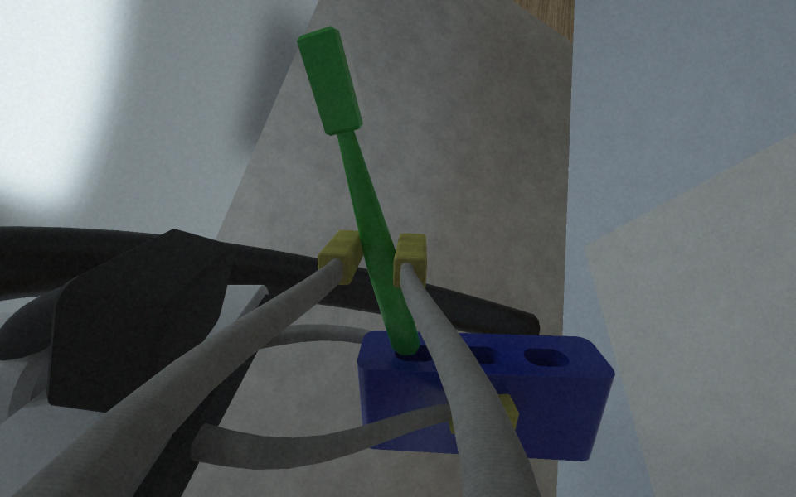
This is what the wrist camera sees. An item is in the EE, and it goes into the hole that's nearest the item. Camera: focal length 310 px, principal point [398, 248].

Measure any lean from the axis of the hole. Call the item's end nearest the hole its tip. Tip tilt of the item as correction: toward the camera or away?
As correction, the tip should be tilted 5° toward the camera.
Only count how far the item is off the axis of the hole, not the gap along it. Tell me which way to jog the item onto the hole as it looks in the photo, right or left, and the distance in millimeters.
Right, 3 millimeters
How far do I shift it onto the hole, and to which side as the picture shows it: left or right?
3 mm to the right
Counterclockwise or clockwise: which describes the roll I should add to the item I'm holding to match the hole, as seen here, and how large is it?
Counterclockwise, 6°.
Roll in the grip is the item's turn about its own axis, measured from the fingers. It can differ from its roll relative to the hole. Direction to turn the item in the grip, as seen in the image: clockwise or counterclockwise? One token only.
counterclockwise
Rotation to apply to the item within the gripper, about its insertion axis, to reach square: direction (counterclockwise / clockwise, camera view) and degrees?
counterclockwise, 6°
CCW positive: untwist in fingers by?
+6°
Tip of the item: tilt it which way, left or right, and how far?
12° to the left
